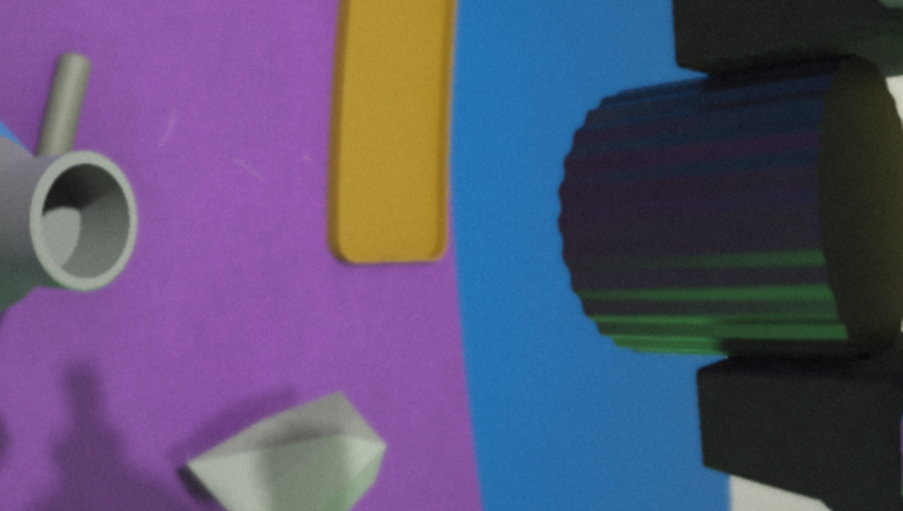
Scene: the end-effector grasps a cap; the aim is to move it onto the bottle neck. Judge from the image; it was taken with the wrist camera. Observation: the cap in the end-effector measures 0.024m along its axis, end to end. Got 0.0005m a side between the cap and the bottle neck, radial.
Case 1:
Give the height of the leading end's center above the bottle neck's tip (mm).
86.4
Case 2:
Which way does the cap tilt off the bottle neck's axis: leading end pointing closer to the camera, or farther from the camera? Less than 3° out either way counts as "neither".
Farther
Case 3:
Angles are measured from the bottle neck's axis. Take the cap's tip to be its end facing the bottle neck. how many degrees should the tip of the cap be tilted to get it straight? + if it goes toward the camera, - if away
+16°
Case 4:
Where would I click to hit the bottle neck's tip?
(87, 220)
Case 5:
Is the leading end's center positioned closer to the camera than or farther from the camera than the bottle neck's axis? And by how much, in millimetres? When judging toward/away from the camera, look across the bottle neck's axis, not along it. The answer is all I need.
6.6 mm farther
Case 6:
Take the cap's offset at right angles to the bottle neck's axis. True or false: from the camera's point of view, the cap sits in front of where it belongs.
False
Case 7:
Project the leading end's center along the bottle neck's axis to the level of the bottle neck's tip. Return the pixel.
(120, 226)
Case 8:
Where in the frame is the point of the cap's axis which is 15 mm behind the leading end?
(784, 211)
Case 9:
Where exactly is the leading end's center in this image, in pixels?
(644, 220)
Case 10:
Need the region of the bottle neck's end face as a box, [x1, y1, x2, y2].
[33, 153, 136, 288]
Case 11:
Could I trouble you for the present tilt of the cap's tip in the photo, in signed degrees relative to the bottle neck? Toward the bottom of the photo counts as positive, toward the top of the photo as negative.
+3°
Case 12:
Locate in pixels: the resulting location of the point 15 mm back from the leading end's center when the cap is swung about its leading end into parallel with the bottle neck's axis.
(797, 219)
